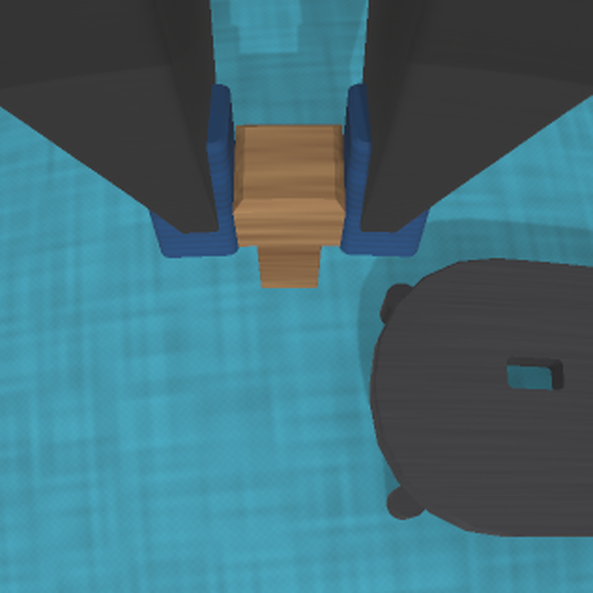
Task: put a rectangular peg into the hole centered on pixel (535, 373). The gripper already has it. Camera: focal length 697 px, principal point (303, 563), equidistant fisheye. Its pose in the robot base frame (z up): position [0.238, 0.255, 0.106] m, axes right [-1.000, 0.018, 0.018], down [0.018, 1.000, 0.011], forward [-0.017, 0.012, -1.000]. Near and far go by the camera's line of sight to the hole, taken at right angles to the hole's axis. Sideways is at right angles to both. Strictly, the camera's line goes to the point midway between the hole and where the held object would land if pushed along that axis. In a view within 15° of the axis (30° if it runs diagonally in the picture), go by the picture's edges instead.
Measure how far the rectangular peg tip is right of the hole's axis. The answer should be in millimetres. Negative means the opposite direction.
-37

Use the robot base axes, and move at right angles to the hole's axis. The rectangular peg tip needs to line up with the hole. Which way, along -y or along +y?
+y

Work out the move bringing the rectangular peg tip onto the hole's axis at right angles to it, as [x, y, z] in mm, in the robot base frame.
[-35.0, 12.6, 0.0]
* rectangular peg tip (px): (289, 277)
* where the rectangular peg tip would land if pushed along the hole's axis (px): (289, 284)
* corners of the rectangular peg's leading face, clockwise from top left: (261, 265), (317, 265), (317, 288), (261, 289)
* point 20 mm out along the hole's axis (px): (591, 332)
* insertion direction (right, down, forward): [-0.02, -0.01, 1.00]

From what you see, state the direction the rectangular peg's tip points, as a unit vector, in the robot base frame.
[0.00, 0.00, -1.00]
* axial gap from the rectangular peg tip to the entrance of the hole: 3 mm
